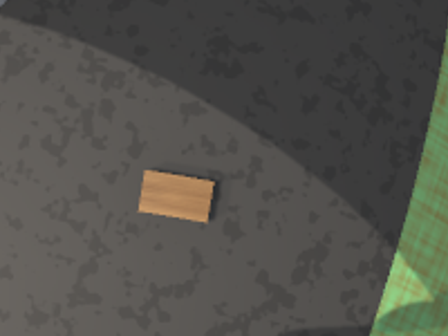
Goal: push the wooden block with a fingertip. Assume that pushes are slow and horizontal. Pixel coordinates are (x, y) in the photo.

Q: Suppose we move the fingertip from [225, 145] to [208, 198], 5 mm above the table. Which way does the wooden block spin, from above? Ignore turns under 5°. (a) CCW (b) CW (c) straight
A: b
